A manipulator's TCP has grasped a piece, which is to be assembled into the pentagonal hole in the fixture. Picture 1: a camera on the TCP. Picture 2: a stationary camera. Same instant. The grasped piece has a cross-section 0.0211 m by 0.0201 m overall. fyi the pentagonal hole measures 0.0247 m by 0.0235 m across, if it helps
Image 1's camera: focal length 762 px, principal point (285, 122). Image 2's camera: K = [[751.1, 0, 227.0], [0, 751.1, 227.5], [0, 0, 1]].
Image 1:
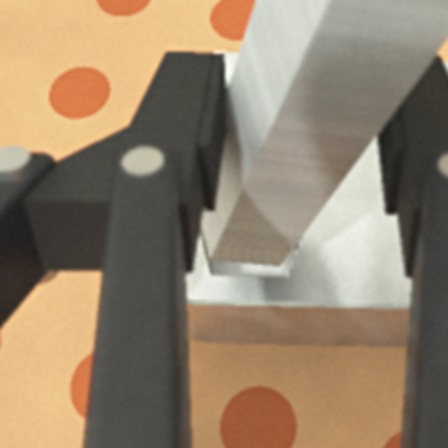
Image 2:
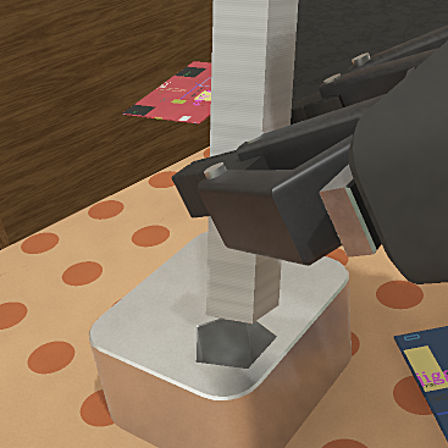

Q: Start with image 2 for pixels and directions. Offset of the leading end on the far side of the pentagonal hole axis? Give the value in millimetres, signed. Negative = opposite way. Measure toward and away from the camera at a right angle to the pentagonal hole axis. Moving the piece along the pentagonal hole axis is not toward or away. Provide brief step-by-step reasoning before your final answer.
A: Image 2: leading end at (238, 305), pentagonal hole at (232, 339)
Image 1: leading end at (246, 218), pentagonal hole at (251, 225)
Let g be the gap along the axis, d the offset away from image 2's camera, and s the offset to the right in image 2
s ≈ 3.1 mm
In image 2 it looks 8.9 mm out along the axis: 0.76 g + 0.65 d - 0.01 s = 8.9
In image 1 it looks -0.7 mm across the axis (right is positive): 0.86 d + 0.51 s = -0.7
Solving: g = 14.0 mm, d = -2.7 mm
Final answer: -2.7
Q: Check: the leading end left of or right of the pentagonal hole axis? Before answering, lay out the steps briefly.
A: Leading end at (238, 305), pentagonal hole at (232, 339)
Gap along the axis ≈ 14.1 mm
Pushed straight in, it lands at (244, 344)
Its miss has a component of 10.8 px right
Scale that way ≈ 3.46 px/mm
Offset = 10.8 / 3.46 = 3.1 mm
Final answer: right
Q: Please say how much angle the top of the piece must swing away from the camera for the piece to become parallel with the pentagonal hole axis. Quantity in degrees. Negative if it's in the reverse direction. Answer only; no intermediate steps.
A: -10
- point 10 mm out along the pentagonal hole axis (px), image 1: (249, 206)
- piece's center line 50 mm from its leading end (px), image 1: (316, 85)
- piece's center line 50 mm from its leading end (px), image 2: (246, 129)
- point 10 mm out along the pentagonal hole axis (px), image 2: (228, 313)
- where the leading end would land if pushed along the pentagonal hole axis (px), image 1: (250, 244)
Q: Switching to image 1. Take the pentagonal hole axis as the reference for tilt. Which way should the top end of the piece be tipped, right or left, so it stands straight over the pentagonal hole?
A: It should be tipped left.
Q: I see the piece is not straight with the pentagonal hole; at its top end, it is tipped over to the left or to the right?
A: It is tipped to the right.
